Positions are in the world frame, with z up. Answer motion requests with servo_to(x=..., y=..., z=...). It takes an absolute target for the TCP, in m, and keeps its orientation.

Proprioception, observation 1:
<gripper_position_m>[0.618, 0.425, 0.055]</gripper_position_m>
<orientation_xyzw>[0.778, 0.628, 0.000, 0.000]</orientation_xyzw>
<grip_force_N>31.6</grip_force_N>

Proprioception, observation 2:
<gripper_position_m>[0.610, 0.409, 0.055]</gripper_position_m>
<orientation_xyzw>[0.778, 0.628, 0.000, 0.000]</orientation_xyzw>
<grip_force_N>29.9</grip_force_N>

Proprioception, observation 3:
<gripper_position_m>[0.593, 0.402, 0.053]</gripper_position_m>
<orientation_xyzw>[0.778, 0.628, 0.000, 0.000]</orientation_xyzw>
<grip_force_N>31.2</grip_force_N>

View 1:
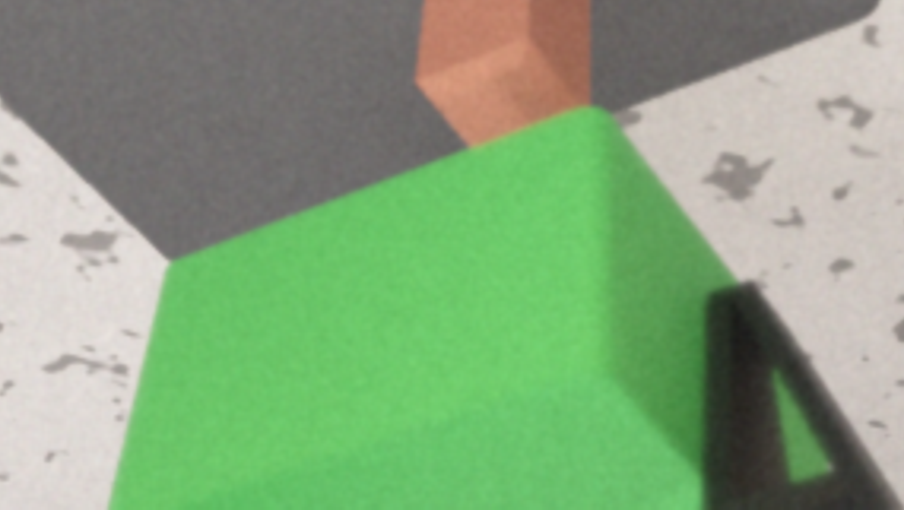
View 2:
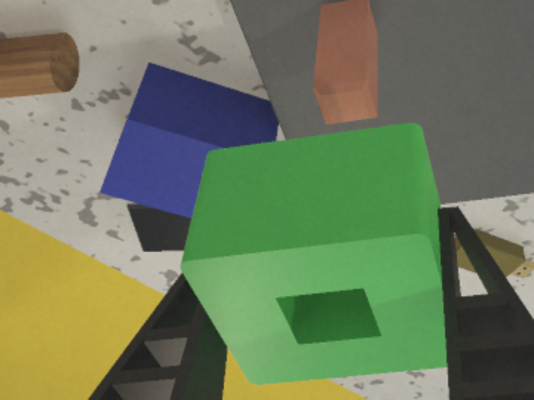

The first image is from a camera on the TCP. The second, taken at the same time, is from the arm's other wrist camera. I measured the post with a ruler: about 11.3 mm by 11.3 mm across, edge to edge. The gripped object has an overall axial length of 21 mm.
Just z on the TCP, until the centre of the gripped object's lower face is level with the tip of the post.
servo_to(x=0.593, y=0.402, z=0.030)

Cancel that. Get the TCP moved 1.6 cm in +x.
servo_to(x=0.609, y=0.402, z=0.053)

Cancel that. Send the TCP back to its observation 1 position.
servo_to(x=0.618, y=0.425, z=0.055)
